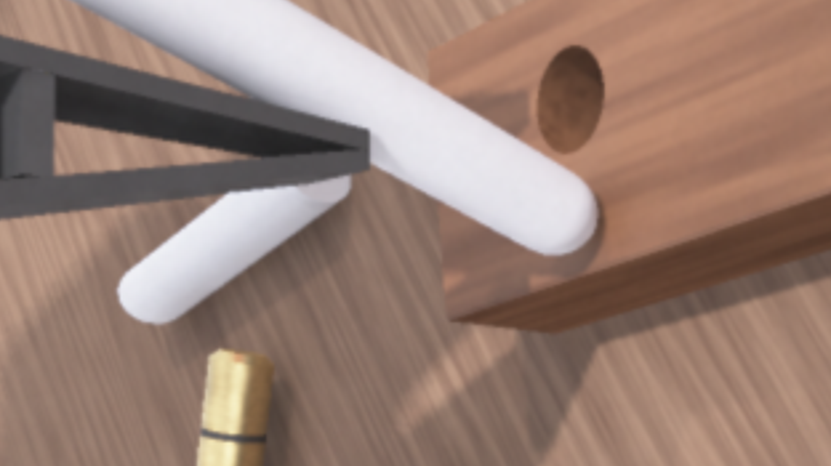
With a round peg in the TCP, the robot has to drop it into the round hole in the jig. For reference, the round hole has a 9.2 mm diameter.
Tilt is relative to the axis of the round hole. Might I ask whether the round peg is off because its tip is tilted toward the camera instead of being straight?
Yes
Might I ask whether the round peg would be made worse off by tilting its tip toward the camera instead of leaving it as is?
Yes
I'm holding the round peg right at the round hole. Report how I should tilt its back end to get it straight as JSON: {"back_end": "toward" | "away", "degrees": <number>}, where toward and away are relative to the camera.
{"back_end": "toward", "degrees": 5}
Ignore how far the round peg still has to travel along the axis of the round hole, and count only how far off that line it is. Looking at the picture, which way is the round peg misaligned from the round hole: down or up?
Down
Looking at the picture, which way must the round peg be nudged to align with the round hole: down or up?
Up
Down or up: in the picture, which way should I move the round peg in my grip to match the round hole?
up
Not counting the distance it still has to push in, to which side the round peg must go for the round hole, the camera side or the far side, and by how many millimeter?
To the far side, 6 mm.
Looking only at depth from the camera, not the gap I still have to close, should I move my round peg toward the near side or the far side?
Toward the far side.
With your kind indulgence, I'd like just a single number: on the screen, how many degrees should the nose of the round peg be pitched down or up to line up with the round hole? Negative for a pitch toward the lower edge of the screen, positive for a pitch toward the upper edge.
+18°
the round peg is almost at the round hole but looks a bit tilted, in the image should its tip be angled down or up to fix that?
its tip should be angled up.
